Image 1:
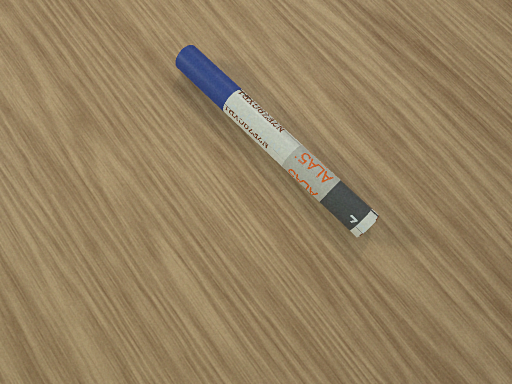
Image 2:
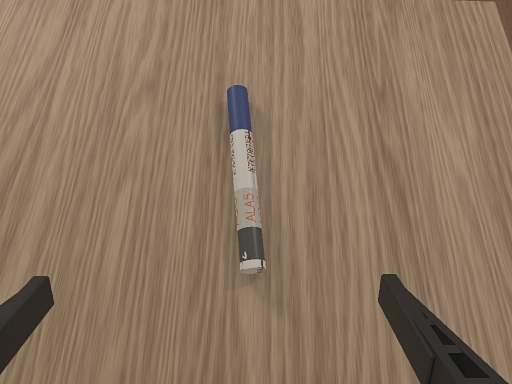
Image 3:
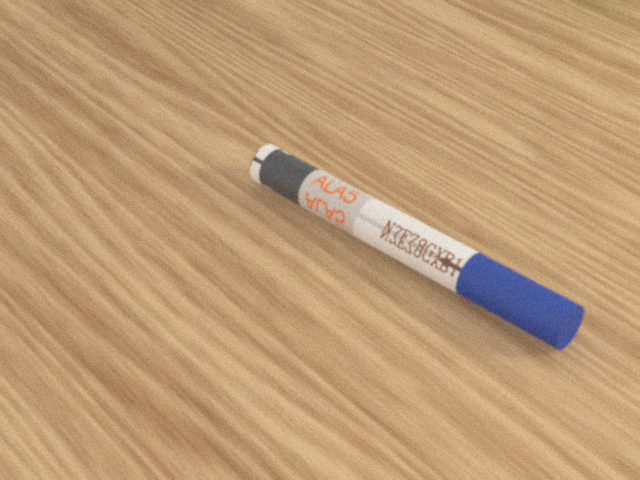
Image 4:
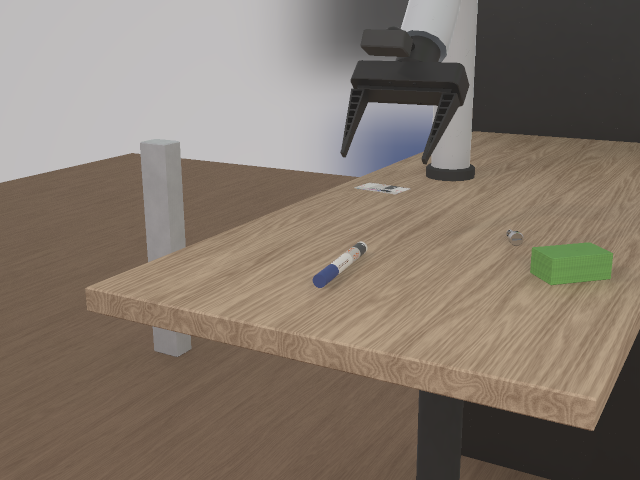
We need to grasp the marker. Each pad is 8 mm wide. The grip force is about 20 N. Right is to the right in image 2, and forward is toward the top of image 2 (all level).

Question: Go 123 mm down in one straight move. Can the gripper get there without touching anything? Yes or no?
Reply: No
